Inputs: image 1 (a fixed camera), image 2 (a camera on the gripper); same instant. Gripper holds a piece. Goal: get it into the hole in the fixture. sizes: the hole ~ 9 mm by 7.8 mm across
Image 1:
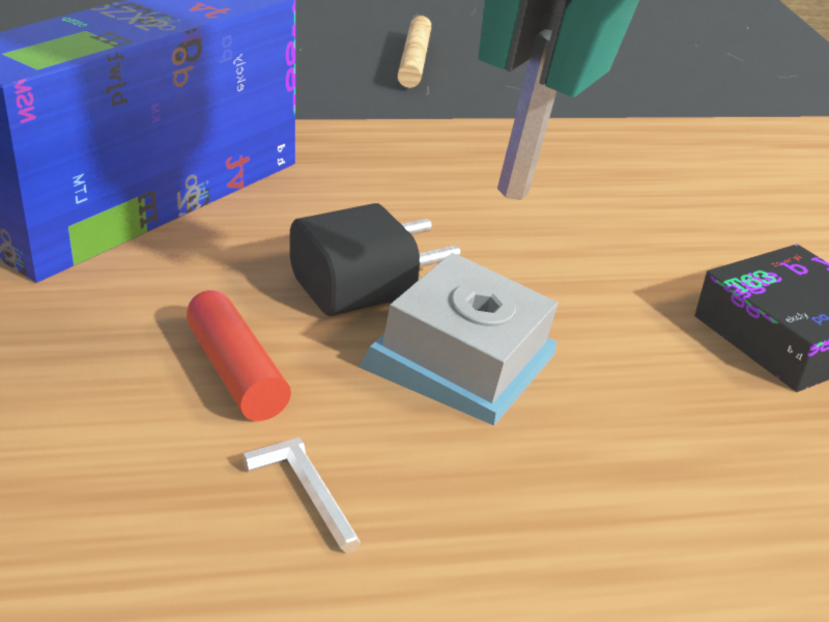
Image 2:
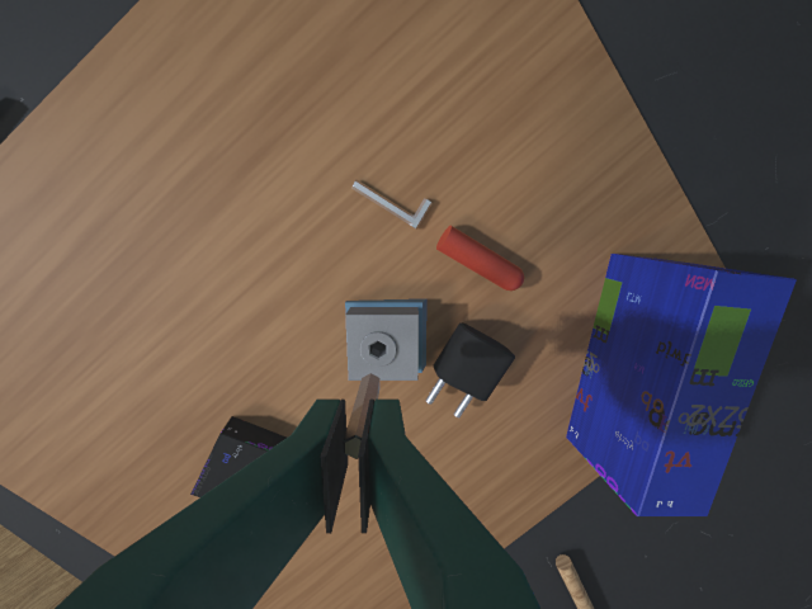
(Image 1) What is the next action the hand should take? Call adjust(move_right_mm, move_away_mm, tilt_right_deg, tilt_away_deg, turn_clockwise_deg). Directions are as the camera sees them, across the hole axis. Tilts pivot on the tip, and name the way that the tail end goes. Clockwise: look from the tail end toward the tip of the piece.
adjust(0.0, 0.0, 0, 0, 0)
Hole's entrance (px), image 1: (484, 301)
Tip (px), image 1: (512, 192)
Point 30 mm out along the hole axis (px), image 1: (507, 211)
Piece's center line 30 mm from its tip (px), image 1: (540, 87)
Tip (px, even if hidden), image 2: (371, 382)
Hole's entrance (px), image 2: (378, 350)
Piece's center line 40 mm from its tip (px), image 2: (357, 441)
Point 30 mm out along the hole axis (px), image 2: (372, 375)
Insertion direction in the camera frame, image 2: [0.00, -0.26, 0.97]
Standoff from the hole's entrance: 0.0358 m
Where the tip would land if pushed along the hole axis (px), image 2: (378, 350)
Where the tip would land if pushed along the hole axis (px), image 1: (484, 301)
